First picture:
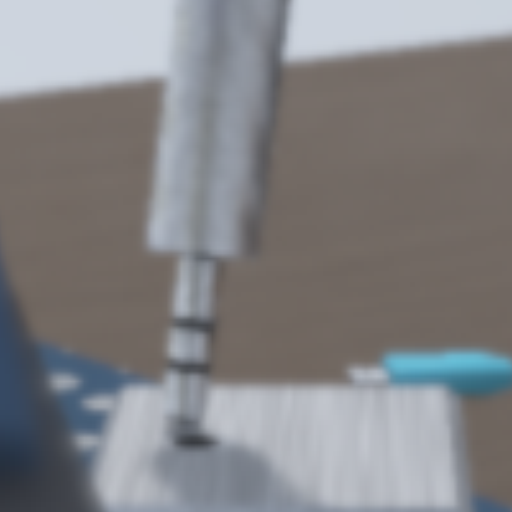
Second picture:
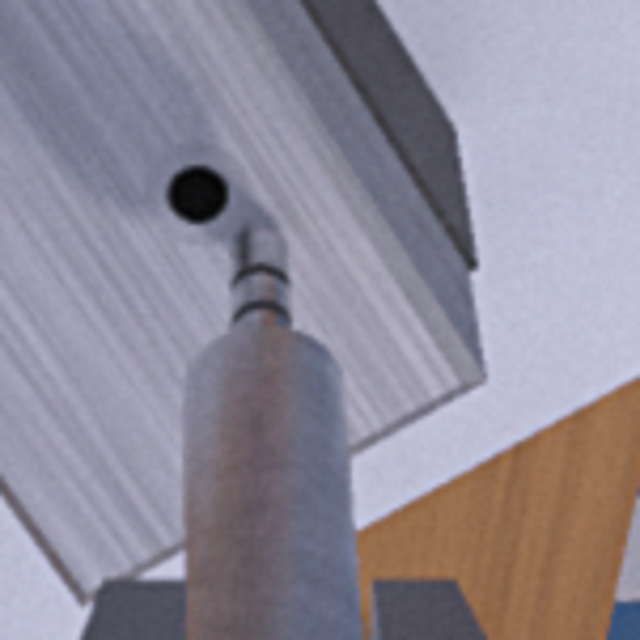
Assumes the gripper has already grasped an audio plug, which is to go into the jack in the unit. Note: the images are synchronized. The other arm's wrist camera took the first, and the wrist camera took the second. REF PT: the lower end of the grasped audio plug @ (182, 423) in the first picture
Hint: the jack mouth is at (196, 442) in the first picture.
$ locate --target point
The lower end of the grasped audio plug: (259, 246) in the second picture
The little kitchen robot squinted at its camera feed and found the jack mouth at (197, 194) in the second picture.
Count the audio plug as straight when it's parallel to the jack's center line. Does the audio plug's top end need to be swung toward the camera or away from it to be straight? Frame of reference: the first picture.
The top end needs to be swung toward the camera.

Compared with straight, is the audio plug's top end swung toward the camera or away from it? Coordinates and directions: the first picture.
The top end is swung away from the camera.

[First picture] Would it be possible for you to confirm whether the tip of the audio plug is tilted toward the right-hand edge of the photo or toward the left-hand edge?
It is tilted toward the left-hand edge.

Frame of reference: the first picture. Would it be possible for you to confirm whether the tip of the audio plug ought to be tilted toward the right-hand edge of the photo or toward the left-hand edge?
It ought to be tilted toward the right-hand edge.

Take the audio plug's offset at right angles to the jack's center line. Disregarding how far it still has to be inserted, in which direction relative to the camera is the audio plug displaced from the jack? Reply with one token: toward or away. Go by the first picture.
away

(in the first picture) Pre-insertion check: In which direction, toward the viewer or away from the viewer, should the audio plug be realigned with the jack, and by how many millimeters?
Toward the viewer, 5 mm
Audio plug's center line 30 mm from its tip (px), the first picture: (226, 59)
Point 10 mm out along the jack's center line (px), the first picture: (196, 322)
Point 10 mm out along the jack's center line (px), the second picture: (195, 257)
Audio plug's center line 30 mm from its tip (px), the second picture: (270, 577)
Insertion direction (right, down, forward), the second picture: [0.02, -0.47, 0.88]
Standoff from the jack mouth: 0 mm
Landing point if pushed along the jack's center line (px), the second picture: (259, 244)
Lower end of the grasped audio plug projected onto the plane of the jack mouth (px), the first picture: (182, 427)

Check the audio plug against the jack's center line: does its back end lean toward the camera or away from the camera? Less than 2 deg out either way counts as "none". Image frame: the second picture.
Away

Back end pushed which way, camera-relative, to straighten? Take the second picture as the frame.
Toward the camera.

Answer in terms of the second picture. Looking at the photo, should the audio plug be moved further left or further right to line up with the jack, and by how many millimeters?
Further left, 4 mm

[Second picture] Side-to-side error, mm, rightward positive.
4 mm
